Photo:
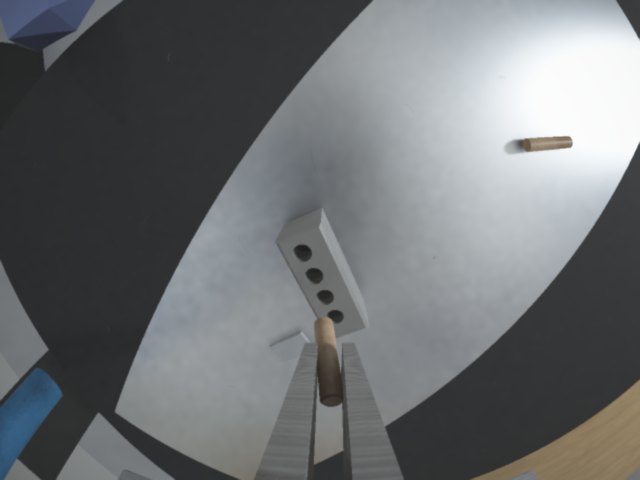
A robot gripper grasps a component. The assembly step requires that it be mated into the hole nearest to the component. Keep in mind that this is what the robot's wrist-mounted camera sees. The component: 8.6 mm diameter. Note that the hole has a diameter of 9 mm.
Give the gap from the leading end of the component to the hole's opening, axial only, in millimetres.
16.4 mm

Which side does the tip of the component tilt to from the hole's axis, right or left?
Left

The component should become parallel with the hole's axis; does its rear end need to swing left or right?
Left

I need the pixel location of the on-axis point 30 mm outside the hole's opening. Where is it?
x=324, y=335

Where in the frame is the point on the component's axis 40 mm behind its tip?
x=331, y=396

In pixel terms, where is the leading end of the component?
x=323, y=322

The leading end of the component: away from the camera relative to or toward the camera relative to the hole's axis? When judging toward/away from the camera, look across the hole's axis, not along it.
Away

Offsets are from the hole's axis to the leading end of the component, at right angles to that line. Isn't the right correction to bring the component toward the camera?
Yes

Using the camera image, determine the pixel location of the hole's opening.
x=325, y=297

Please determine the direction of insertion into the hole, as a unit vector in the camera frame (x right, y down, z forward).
[0.03, -0.34, 0.94]

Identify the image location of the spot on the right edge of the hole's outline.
x=334, y=297

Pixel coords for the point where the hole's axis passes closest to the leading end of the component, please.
x=324, y=316

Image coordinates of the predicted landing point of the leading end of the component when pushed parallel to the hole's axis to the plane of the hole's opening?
x=323, y=303

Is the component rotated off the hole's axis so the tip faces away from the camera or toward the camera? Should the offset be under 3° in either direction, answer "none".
Toward

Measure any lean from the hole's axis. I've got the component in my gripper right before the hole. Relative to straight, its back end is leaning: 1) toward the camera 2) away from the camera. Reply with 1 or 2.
2
